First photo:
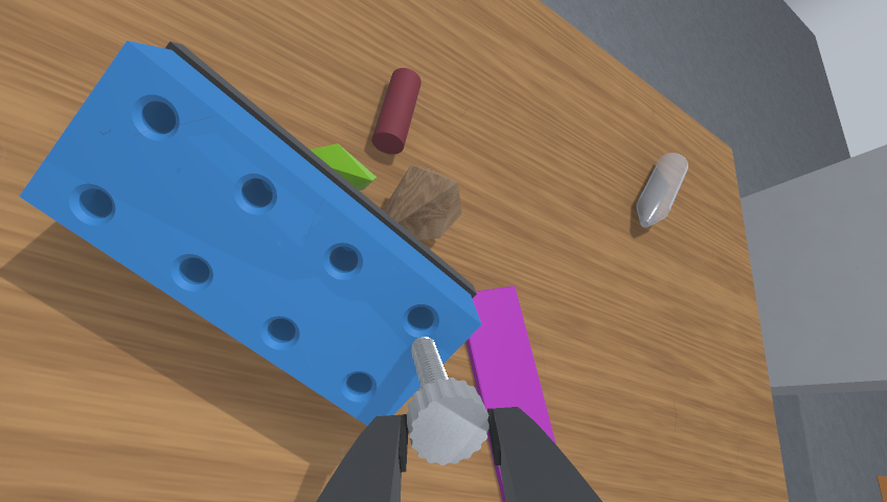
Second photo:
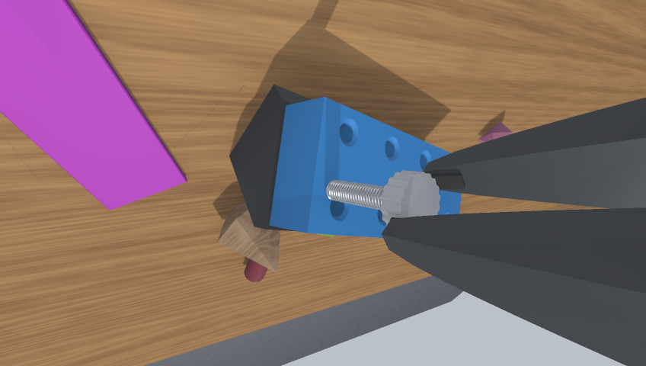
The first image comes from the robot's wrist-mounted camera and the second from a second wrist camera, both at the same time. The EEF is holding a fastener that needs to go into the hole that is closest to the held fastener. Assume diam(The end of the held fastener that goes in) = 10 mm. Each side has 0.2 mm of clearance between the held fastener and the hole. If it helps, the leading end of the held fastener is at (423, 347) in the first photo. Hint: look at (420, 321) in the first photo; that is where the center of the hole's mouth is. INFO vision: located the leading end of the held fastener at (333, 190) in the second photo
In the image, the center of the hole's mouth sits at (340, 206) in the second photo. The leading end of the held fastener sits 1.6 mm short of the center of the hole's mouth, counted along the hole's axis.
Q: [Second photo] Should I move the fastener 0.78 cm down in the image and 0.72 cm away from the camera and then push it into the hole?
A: Not yet. Tilt the fastener's tail end 4 degrees up in the image and 5 degrees away from the camera, pivoting on its tip. Then make that move, and guide it straight in.
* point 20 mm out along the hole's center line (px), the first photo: (423, 347)
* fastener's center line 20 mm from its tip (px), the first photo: (432, 375)
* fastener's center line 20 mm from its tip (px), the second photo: (363, 195)
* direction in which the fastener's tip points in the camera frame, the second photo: [-0.62, -0.09, 0.78]
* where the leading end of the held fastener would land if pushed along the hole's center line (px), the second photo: (331, 189)
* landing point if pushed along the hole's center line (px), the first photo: (422, 345)

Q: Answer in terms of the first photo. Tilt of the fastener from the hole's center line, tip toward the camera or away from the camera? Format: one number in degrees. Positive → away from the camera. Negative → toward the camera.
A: 0
